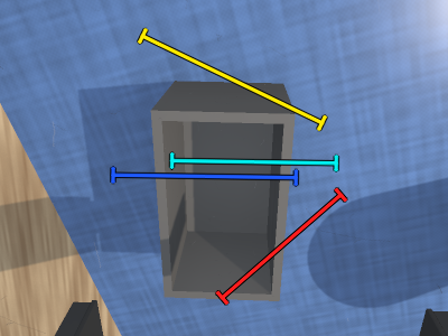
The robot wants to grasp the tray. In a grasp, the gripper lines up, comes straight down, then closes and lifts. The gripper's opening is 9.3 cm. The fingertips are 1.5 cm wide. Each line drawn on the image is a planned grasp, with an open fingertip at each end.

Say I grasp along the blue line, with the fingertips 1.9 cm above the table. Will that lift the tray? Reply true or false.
true
